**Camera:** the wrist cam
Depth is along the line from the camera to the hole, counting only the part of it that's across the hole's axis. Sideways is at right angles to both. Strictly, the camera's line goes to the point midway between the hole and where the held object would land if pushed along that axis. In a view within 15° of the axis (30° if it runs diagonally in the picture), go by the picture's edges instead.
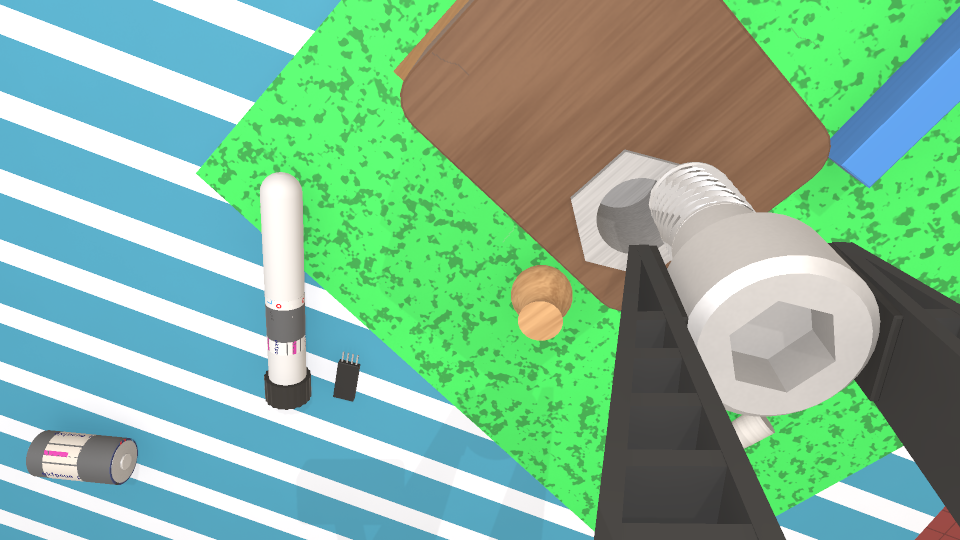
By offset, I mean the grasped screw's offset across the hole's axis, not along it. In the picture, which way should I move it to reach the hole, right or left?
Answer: left

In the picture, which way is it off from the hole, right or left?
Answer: right
